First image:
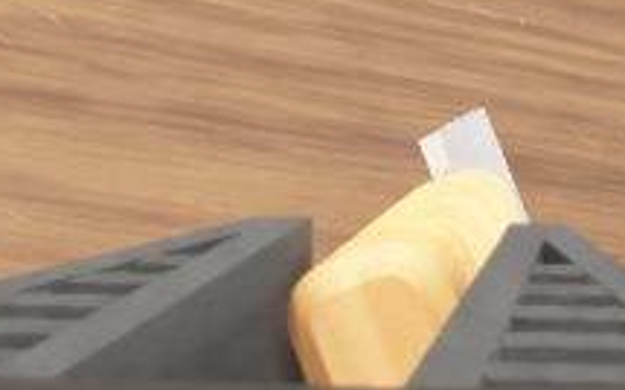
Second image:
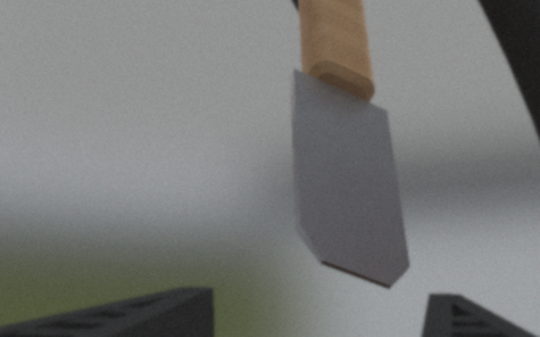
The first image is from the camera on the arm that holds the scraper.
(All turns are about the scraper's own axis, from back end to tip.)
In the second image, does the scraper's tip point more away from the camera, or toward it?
toward
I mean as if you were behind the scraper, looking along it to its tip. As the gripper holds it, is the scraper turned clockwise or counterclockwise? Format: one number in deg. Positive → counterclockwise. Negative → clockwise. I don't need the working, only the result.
+22.2
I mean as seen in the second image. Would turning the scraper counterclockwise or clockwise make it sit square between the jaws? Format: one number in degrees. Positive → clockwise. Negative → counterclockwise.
-22.2
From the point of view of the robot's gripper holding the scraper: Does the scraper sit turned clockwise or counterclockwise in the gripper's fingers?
counterclockwise
